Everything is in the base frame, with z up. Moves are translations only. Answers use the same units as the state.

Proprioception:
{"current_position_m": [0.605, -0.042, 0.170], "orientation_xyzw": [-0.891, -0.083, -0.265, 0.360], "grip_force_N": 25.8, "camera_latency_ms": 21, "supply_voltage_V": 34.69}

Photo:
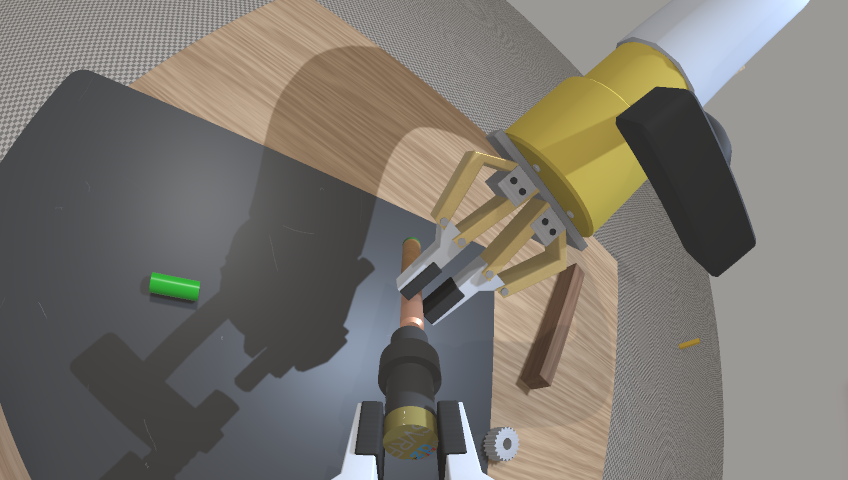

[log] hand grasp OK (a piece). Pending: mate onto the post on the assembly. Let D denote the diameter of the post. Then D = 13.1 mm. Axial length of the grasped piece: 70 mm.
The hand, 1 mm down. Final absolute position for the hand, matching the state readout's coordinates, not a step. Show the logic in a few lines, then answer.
Now at [0.605, -0.042, 0.170]
Move by [0.000, 0.000, -0.001]
x: 0.605 + 0.000 = 0.605
y: -0.042 + 0.000 = -0.042
z: 0.170 - 0.001 = 0.169
=> [0.605, -0.042, 0.169]

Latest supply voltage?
34.69 V
